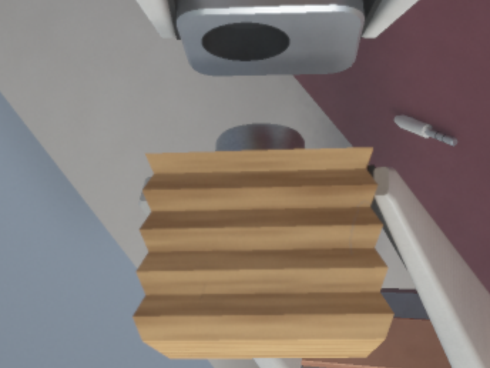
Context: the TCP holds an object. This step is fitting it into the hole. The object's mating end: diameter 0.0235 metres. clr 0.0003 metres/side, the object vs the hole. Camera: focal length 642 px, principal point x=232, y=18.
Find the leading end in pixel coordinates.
x=259, y=140
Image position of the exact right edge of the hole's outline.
x=290, y=42
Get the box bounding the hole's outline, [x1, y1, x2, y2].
[201, 22, 289, 61]
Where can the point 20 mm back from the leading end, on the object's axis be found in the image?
x=261, y=216
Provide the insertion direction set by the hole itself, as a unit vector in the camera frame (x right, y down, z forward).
[0.01, -0.88, 0.47]
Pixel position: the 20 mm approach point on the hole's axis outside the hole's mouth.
x=245, y=113
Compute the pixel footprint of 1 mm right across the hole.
3.7
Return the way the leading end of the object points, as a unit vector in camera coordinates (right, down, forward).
[0.00, -0.84, 0.54]
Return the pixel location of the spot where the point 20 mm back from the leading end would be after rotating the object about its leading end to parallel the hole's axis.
x=260, y=218
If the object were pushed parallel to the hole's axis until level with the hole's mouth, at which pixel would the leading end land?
x=258, y=54
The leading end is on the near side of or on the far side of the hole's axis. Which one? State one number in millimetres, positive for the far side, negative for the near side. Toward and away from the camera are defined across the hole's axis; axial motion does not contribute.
7.7
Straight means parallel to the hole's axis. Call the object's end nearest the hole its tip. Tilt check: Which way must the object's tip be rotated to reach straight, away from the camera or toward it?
The tip must be rotated 4.8° toward the camera.
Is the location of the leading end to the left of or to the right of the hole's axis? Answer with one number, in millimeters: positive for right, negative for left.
3.6
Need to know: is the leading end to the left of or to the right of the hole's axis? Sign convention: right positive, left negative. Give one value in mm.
3.6
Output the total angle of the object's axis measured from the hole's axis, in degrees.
4.9
